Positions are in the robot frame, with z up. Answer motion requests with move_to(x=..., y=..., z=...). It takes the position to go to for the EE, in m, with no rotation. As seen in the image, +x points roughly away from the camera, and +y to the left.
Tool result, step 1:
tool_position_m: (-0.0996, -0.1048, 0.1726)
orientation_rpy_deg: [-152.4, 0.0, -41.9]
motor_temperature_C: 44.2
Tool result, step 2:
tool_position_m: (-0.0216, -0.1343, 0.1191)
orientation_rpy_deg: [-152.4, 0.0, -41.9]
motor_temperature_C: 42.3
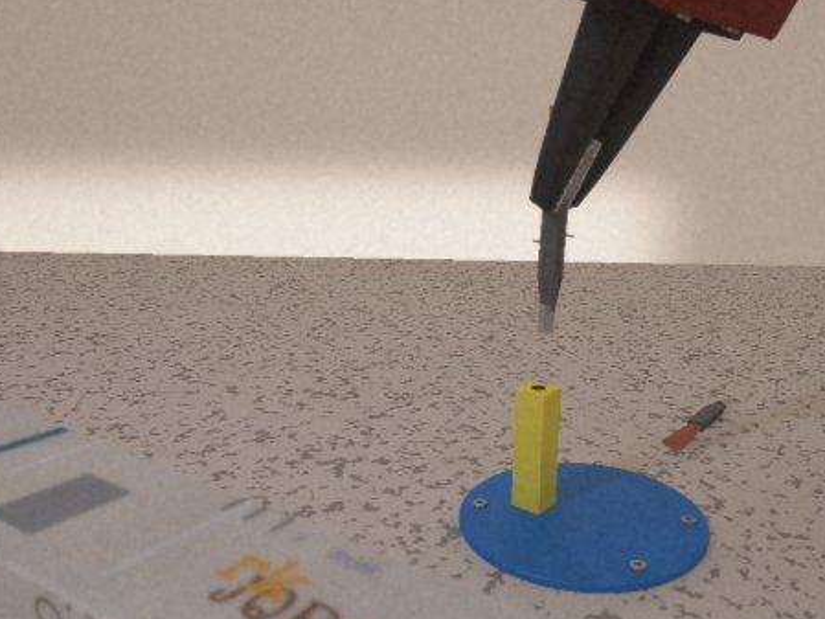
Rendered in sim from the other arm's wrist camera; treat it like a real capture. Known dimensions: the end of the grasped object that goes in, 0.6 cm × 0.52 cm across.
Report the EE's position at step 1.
(-0.0996, -0.1048, 0.1726)
